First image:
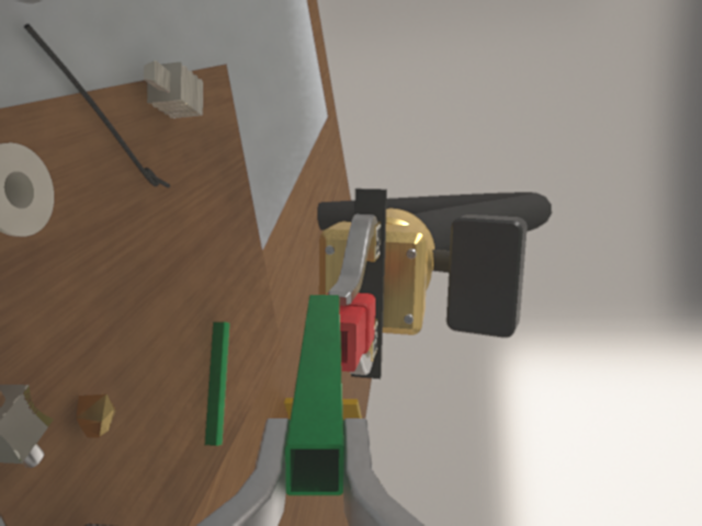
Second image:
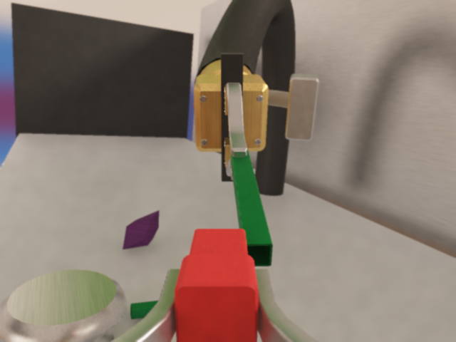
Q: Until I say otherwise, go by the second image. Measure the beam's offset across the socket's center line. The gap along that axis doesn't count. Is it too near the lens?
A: No
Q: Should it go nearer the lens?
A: Yes
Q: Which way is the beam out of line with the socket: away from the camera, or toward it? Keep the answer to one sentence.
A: It is out of line away from the camera.
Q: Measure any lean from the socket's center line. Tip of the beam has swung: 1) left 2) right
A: 2
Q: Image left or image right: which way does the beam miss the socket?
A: Image right
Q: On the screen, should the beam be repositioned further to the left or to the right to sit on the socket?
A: It should be repositioned further to the left.
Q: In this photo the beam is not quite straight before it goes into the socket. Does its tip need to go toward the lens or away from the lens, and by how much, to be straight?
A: Toward the lens, 12°
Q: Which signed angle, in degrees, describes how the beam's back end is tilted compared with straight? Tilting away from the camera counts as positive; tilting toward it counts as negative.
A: -12°
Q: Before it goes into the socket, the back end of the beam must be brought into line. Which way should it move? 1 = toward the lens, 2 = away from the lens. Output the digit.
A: 2
